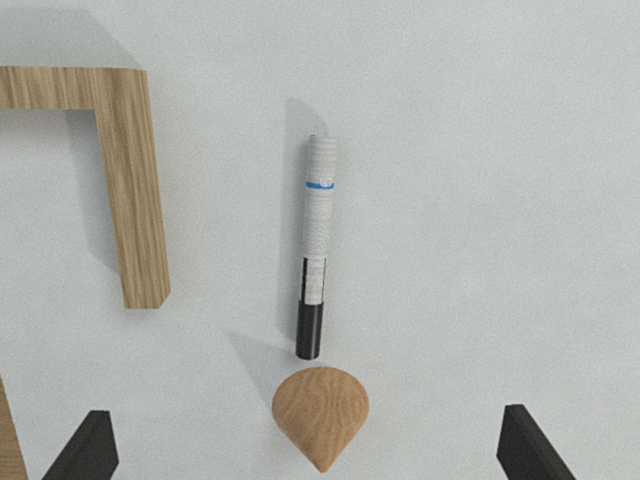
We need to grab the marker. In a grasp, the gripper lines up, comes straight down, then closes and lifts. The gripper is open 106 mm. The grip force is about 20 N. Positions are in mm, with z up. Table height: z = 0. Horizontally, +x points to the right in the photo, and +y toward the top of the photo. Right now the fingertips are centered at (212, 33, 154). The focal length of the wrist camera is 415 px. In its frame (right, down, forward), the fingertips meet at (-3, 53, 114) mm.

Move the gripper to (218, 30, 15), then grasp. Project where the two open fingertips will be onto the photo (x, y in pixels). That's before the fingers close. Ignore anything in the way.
(230, 261) and (408, 260)

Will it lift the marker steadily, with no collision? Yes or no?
No

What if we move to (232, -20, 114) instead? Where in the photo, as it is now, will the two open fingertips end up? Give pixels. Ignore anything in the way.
(228, 463) and (486, 459)

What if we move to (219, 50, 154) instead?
(130, 386) and (532, 381)

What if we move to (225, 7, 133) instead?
(190, 451) and (499, 446)

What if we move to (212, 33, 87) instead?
(184, 316) and (432, 314)
